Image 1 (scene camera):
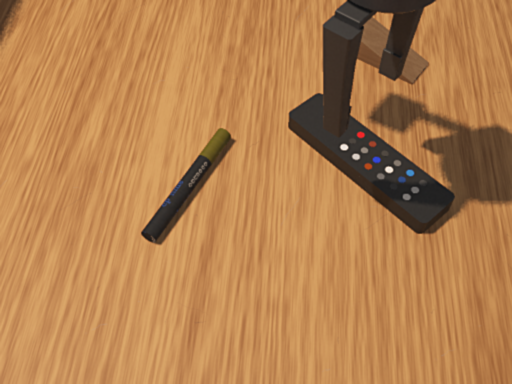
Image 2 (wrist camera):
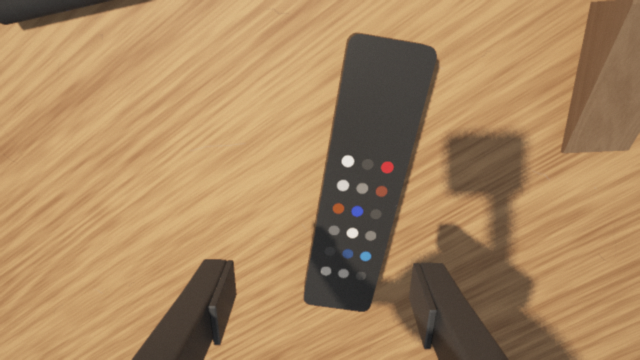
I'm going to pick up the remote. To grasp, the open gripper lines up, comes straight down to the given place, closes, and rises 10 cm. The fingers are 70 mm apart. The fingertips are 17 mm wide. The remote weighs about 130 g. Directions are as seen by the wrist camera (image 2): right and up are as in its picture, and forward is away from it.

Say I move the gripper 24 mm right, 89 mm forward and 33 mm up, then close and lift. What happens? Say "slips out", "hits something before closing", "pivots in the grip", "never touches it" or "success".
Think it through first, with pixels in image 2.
Open fingertips: (304, 189) and (415, 191)
Their height above the table: 13 mm
Way in: clear.
The fingers overlap it by 6 mm from their tips.
Width at the pads: 50 mm
Once gripped, the pads press on it about 10° from head-on.
Weight: about 130 g
Center of mass: (359, 187), 1 mm horizontally from the middle of where it's gripped
The pads can hold that.
Answer: success

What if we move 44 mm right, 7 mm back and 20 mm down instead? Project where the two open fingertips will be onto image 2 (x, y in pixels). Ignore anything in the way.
(347, 334) and (530, 338)
